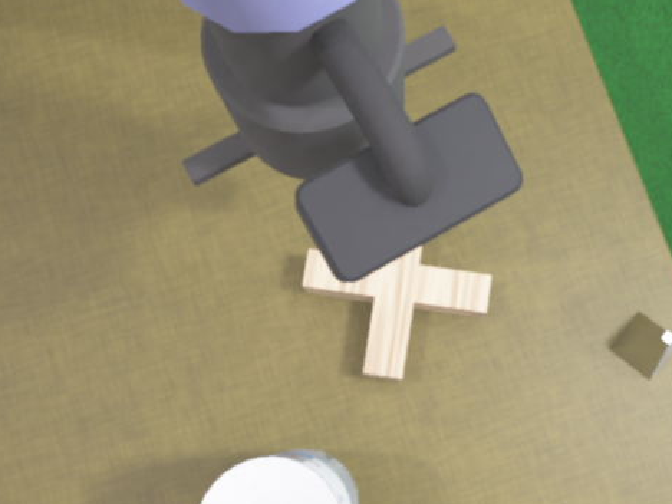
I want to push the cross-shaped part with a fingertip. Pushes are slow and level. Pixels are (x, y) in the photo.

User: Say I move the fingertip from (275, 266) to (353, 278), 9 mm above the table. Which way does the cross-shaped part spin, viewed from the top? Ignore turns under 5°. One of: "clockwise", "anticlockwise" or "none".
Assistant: none
